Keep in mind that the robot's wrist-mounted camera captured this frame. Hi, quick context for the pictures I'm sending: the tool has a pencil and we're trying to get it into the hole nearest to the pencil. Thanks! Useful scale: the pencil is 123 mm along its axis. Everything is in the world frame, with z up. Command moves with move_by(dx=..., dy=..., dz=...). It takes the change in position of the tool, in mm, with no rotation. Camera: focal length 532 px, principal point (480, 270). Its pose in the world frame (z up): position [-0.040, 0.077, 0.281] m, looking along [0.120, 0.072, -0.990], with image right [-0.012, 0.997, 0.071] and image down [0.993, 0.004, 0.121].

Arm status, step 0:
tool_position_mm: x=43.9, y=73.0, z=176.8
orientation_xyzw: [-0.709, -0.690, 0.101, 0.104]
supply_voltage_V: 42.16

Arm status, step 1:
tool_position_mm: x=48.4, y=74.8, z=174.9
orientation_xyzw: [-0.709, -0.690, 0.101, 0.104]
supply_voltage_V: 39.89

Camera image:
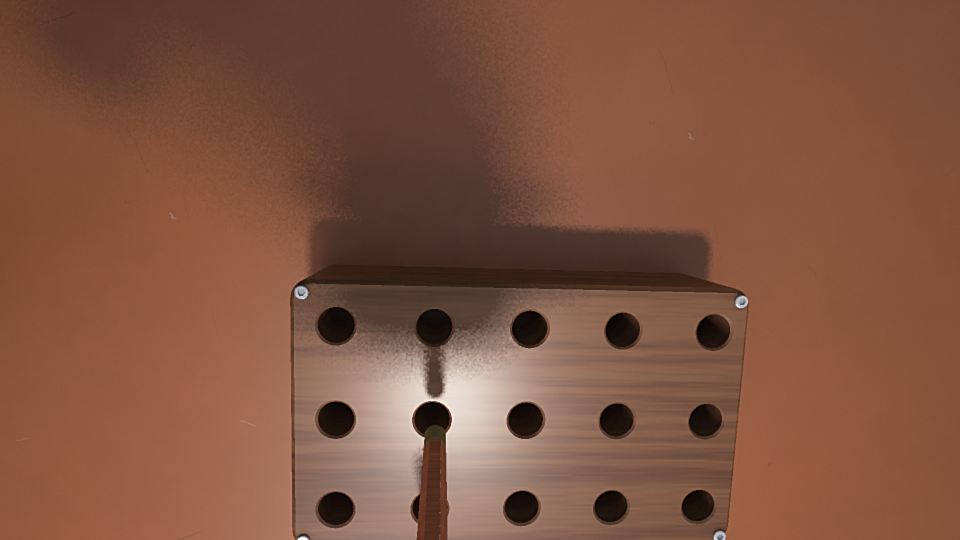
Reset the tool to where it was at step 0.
move_by(dx=-4.5, dy=-1.8, dz=1.9)

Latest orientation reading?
[-0.709, -0.690, 0.101, 0.104]

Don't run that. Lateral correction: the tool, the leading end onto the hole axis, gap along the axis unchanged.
move_by(dx=4.5, dy=-1.7, dz=0.0)

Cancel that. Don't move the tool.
move_by(dx=0.0, dy=0.0, dz=0.0)
